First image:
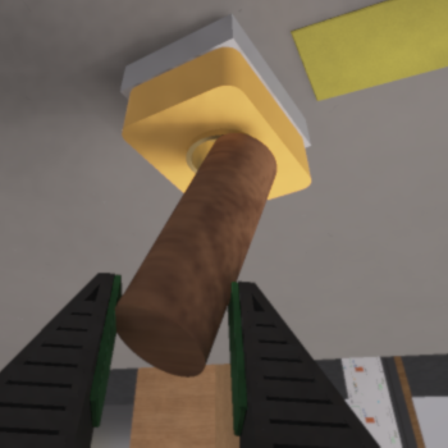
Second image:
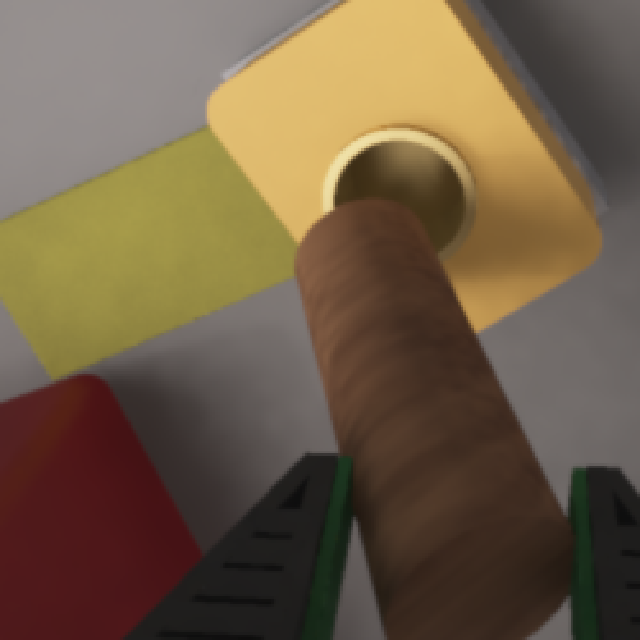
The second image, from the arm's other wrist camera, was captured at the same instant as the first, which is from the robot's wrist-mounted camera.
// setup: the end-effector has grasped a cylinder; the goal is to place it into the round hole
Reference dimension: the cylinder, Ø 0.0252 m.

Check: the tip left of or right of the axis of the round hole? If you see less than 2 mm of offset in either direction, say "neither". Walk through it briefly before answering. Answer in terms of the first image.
Tip at x=243, y=161, round hole at x=224, y=159
Gap along the axis ≈ 6.5 mm
Pushed straight in, it lands at x=242, y=147
Its miss has a component of 18.7 px right
Scale that way ≈ 2.62 px/mm
Offset = 18.7 / 2.62 = 7.1 mm
=> right
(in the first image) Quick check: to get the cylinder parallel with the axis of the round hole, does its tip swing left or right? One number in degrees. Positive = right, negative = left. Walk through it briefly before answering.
Tip at x=243, y=161
50 mm back along its center line: x=188, y=276
If it were straight, that would be at x=252, y=308
The difference has a component of 62.2 px left
At about 3.62 px/mm, that's 62.2 / 3.62 = 17.2 mm
Its back end leans asin(17.2 / 50) = 20° that way, so its tip points right
=> -20
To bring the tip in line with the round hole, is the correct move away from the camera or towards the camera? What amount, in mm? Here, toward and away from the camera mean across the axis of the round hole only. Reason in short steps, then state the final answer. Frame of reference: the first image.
The first image: tip at x=243, y=161, round hole at x=224, y=159
The second image: tip at x=362, y=256, round hole at x=399, y=202
Let g be the gap along the axis, d the offset away from the first image's camera, and s the offset to the right in the first image
s ≈ 7.2 mm
In the first image it looks 0.7 mm out along the axis: 0.8 g + 0.6 d - 0.02 s = 0.7
In the second image it looks 11.3 mm out along the axis: 0.41 g - 0.84 d + 0.35 s = 11.3
Solving: g = 6.5 mm, d = -7.3 mm
=> away, 7.3 mm
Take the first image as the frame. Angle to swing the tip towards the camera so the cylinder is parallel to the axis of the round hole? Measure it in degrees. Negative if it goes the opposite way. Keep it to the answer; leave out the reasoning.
13
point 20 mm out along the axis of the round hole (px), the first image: x=225, y=205
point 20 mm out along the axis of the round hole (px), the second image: x=385, y=250
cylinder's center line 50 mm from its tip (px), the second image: x=440, y=470
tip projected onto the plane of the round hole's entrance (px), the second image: x=367, y=240
